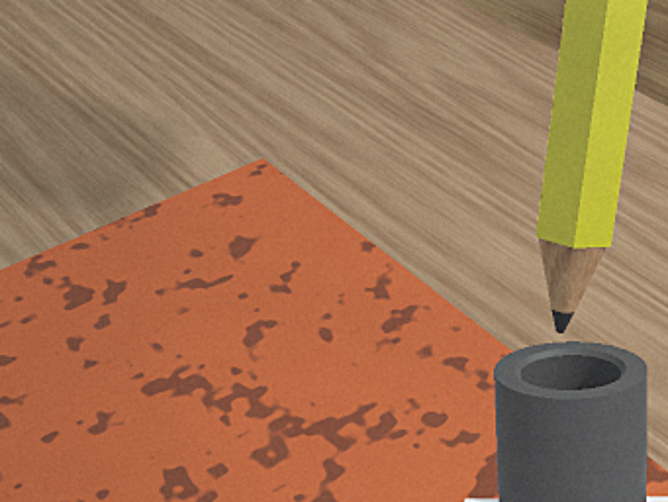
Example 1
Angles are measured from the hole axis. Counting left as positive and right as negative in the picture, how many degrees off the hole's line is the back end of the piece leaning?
-8°

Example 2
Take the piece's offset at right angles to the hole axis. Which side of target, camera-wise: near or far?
Far.

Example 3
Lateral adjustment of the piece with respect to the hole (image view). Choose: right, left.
Right

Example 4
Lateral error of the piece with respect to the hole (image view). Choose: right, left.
Left

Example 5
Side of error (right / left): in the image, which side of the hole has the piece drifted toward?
Left
